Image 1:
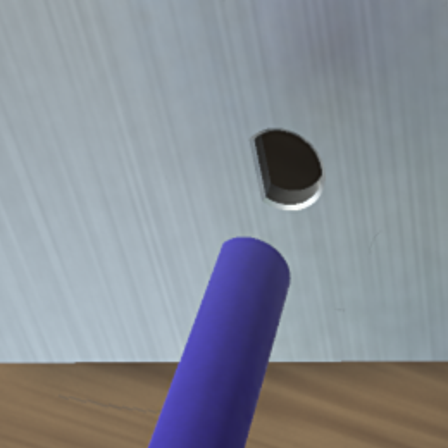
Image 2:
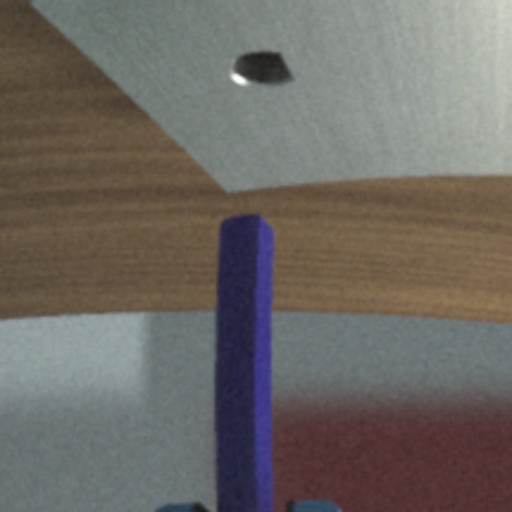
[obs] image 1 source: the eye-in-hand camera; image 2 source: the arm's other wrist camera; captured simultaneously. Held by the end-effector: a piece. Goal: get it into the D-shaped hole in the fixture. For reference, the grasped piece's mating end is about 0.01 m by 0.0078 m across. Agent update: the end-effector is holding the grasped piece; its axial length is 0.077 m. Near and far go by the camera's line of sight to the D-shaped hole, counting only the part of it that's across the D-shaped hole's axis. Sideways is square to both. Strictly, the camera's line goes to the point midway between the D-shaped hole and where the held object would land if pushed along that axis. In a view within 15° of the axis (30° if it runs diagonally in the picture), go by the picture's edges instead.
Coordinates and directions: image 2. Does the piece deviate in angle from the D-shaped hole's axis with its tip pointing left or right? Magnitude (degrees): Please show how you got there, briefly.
Tip at (250, 225)
30 mm back along its center line: (246, 407)
If it were straight, that would be at (246, 407)
The difference has a component of 0.0 px left
At about 6.33 px/mm, that's 0.0 / 6.33 = 0.0 mm
Its rear end leans asin(0.0 / 30) = 0° that way
Answer: 0°
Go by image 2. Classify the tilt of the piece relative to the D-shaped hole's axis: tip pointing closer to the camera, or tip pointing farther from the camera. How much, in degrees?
farther, 1°
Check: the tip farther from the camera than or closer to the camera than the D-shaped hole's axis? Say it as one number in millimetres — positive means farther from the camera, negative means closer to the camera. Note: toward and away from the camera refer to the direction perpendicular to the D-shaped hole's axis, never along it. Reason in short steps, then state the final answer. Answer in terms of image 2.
Image 2: tip at (250, 225), D-shaped hole at (264, 70)
Image 1: tip at (251, 272), D-shaped hole at (283, 170)
Let g be the gap along the axis, d the offset away from image 2's camera, and s the offset to the right in image 2
s ≈ -0.4 mm
In image 2 it looks 25.5 mm out along the axis: 0.85 g + 0.52 d = 25.5
In image 1 it looks 13.0 mm out along the axis: 0.48 g - 0.87 d + 0.12 s = 13.0
Solving: g = 29.3 mm, d = 1.2 mm
Answer: +1.2
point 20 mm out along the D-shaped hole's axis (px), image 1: (259, 240)
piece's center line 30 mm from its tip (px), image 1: (203, 423)
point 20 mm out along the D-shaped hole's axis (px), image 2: (256, 171)
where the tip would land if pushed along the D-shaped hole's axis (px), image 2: (262, 73)
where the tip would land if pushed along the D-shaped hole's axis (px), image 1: (287, 164)
